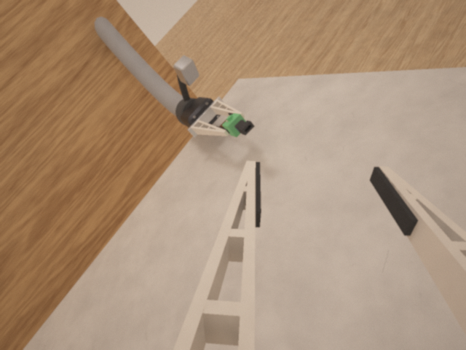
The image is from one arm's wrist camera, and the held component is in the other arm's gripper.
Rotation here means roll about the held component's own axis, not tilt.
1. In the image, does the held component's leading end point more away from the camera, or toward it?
toward
